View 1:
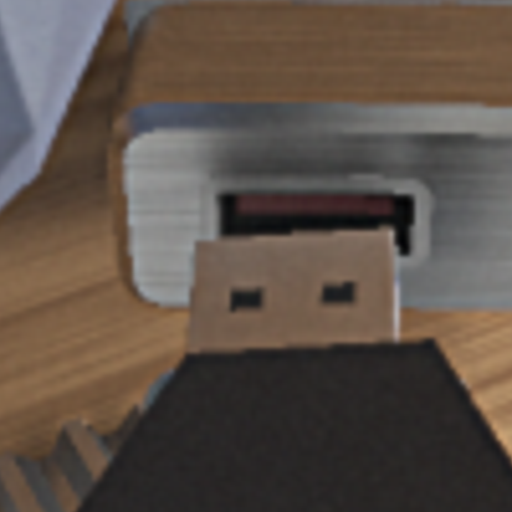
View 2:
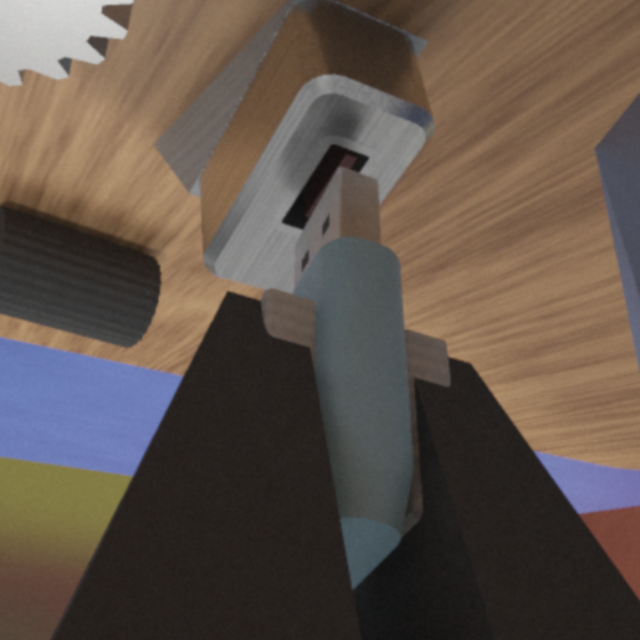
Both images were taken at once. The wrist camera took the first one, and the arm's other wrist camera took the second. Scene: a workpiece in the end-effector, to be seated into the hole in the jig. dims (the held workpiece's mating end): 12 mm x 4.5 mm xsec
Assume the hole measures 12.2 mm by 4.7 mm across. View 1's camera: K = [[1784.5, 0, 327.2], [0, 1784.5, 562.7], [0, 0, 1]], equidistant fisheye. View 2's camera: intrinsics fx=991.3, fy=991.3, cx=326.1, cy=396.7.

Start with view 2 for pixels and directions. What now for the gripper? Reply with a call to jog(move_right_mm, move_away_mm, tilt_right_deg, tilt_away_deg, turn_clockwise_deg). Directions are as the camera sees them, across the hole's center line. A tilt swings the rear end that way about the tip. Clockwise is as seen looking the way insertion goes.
jog(-0.8, 0.6, 6, 3, 4)

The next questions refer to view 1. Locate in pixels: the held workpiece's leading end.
(296, 259)

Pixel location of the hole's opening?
(315, 223)

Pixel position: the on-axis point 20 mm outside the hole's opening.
(304, 434)

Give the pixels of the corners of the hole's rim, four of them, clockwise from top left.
(215, 190), (414, 193), (412, 255), (218, 253)

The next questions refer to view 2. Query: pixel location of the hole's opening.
(324, 190)

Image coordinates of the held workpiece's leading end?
(335, 212)

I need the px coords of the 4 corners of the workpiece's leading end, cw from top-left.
(339, 164), (379, 178), (331, 256), (294, 244)

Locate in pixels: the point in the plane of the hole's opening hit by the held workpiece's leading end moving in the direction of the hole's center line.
(330, 185)

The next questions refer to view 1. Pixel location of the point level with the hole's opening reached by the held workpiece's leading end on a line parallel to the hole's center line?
(299, 218)
